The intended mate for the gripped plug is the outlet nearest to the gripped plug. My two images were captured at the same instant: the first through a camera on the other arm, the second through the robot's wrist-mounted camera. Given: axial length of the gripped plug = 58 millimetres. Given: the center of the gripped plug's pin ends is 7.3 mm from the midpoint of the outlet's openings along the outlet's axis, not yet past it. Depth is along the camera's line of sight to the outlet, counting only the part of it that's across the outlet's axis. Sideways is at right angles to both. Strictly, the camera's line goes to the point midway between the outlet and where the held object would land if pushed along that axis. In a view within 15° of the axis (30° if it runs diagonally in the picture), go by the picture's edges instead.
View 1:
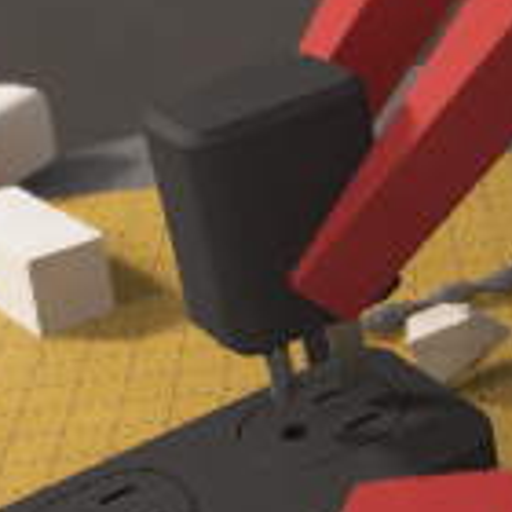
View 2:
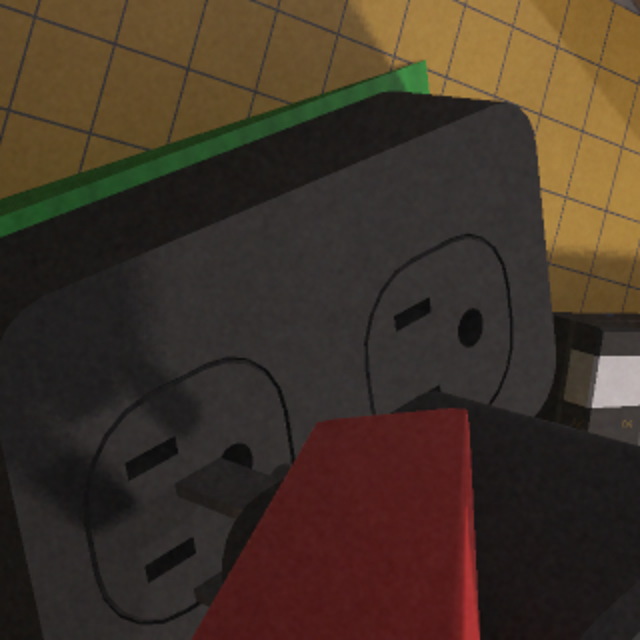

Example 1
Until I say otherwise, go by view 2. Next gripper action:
It's lined up and straight, so push it straight in.
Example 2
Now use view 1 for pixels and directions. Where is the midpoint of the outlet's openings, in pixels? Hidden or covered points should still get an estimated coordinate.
(322, 418)
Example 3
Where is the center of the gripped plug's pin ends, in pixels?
(314, 384)
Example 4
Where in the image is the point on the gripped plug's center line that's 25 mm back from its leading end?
(288, 263)
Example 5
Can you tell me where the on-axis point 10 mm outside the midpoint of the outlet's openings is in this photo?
(312, 372)
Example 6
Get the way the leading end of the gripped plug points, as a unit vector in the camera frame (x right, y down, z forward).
[0.15, 0.91, 0.39]
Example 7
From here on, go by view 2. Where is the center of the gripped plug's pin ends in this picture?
(240, 506)
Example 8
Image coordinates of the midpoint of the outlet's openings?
(196, 488)
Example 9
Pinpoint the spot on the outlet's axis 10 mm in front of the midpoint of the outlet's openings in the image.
(256, 511)
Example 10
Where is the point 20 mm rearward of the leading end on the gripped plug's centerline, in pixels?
(373, 557)
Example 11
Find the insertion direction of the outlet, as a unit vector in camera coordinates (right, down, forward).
[-0.75, -0.11, 0.65]
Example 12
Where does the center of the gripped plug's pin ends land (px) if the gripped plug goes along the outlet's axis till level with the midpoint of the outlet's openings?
(197, 489)
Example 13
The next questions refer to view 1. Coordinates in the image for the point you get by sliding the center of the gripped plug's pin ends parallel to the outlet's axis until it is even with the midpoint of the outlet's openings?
(322, 418)
